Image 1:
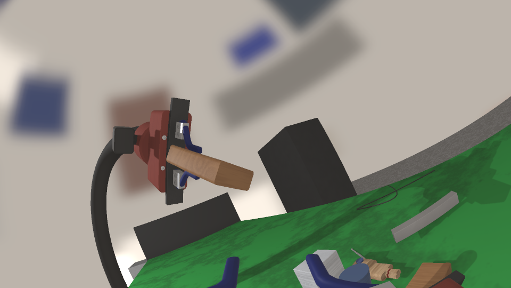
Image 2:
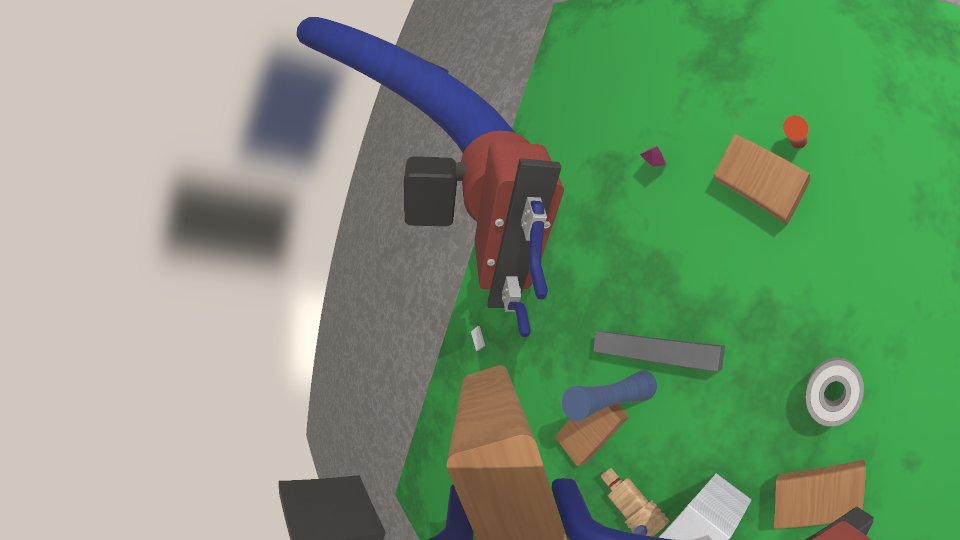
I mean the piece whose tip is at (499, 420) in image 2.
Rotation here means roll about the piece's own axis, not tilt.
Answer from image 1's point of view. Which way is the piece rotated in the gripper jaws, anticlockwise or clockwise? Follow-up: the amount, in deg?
17.7° clockwise
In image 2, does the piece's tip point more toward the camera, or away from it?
Away
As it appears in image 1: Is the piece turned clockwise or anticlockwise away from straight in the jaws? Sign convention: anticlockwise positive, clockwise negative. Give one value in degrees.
-17.7
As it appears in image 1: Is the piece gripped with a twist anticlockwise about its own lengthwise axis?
No
